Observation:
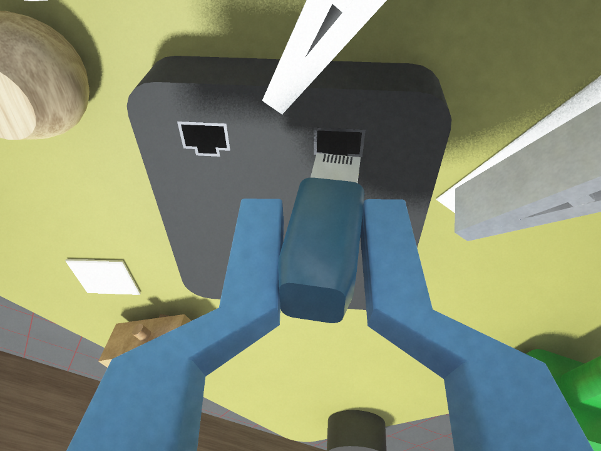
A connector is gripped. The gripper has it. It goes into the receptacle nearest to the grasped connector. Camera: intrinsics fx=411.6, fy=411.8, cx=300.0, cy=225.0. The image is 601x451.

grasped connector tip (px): (337, 164)
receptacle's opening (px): (338, 142)
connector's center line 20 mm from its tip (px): (328, 214)
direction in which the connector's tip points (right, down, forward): [0.17, -0.69, 0.71]
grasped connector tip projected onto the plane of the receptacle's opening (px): (338, 151)
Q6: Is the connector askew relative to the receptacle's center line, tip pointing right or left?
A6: right
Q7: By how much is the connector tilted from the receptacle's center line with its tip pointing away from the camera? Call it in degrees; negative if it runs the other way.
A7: 0
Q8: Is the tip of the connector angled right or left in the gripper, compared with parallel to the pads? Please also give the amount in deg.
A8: 9° right
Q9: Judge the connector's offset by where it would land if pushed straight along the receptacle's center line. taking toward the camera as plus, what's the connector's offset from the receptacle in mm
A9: -2.8 mm
